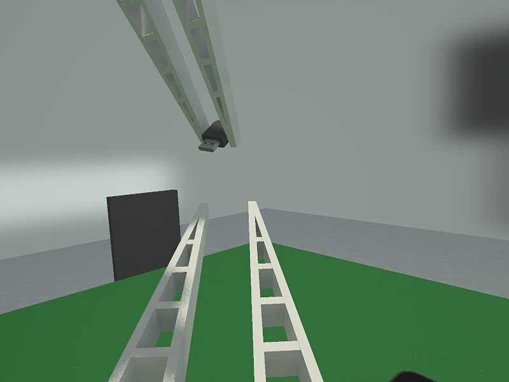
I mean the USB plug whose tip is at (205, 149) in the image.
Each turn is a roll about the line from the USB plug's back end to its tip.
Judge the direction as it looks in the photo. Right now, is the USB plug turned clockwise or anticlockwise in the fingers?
Clockwise
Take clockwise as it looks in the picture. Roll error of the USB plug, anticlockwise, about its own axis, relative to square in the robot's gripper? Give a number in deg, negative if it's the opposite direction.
-13.1
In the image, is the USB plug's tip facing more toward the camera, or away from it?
Toward
